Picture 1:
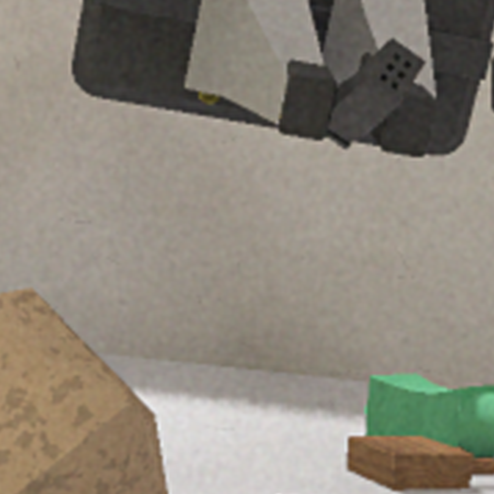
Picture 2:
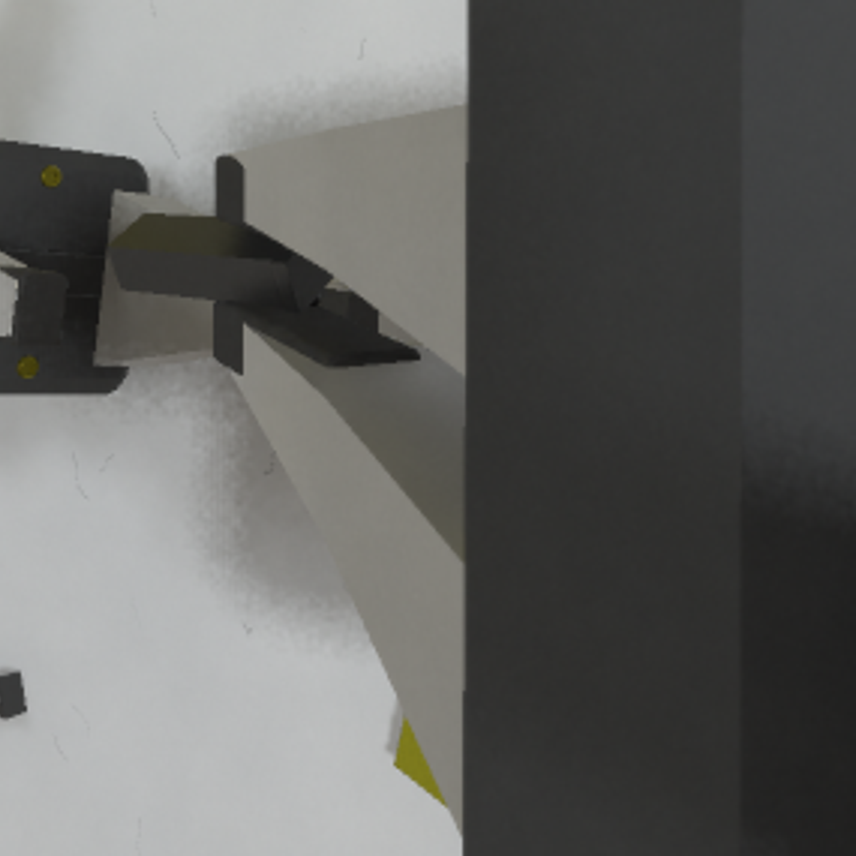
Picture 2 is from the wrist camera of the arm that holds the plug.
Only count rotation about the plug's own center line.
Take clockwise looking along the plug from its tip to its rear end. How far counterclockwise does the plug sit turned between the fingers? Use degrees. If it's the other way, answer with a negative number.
-25
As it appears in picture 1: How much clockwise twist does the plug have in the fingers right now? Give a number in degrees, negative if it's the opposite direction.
+25
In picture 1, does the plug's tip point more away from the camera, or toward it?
toward
